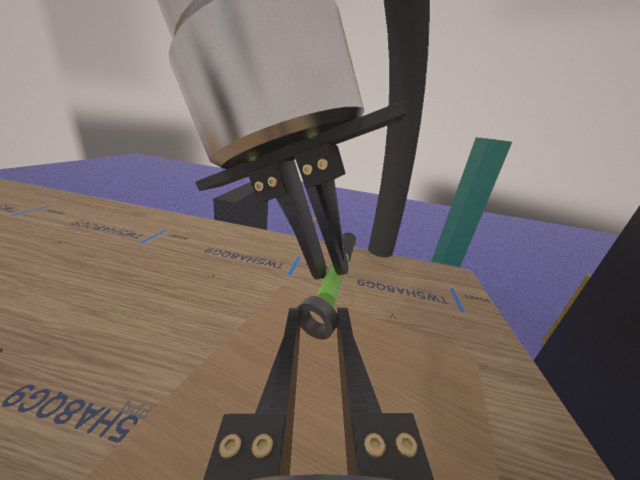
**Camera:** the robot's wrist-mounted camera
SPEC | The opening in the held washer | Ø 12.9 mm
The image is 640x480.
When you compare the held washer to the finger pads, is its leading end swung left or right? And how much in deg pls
Right, 30°
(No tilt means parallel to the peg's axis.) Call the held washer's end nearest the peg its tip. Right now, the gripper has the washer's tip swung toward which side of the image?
Right
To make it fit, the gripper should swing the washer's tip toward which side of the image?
Left
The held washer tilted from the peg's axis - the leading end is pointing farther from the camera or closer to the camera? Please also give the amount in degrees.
Closer, 6°
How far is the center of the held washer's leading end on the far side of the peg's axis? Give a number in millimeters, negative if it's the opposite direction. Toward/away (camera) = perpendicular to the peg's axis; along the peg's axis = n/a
0.3
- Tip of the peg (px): (325,300)
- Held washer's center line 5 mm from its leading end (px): (315,319)
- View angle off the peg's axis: 41°
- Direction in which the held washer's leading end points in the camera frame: [0.50, -0.40, 0.77]
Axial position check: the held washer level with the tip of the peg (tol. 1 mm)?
No
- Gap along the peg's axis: 10.4 mm
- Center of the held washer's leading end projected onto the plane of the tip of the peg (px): (324,300)
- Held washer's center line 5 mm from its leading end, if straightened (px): (317,320)
